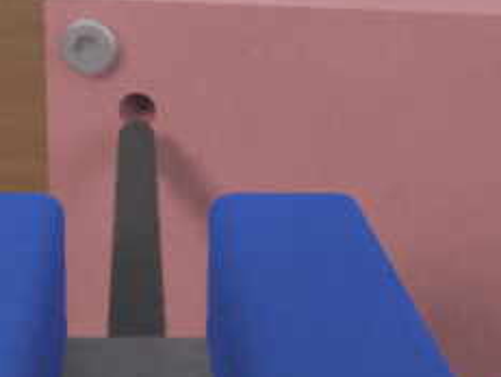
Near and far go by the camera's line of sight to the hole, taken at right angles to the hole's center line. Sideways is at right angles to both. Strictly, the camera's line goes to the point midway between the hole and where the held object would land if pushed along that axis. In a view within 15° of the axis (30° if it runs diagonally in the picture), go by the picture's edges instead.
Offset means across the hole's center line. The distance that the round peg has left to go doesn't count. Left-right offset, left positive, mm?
-1 mm
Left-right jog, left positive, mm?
1 mm
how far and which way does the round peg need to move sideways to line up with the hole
1 mm left
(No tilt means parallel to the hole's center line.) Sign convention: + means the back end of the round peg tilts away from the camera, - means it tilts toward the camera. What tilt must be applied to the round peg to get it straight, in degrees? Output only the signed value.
+4
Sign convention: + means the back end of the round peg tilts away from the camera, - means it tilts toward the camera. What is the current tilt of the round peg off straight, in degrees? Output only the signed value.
-4
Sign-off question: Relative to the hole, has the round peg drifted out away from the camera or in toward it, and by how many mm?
Out away from the camera, 1 mm
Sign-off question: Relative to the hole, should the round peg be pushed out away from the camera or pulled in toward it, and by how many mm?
In toward the camera, 1 mm
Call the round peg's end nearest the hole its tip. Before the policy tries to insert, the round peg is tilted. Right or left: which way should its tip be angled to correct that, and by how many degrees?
Right, 9 degrees
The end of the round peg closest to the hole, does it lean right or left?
It leans left.
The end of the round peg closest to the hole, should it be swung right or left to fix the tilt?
It should be swung right.
